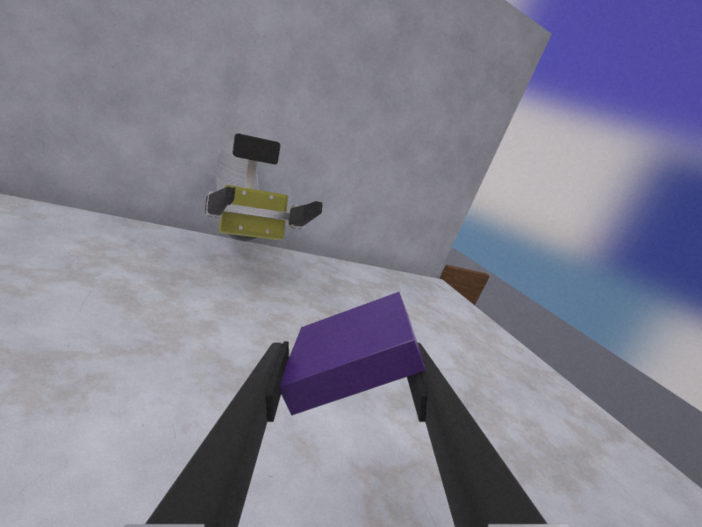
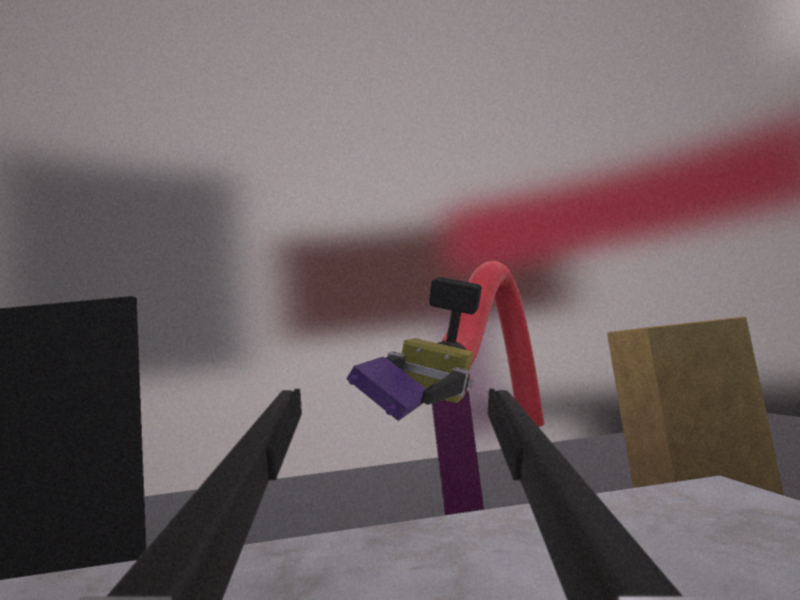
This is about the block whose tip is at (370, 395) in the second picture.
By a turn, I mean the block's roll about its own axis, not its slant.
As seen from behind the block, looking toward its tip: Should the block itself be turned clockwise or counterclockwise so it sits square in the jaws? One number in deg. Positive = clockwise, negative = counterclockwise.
22
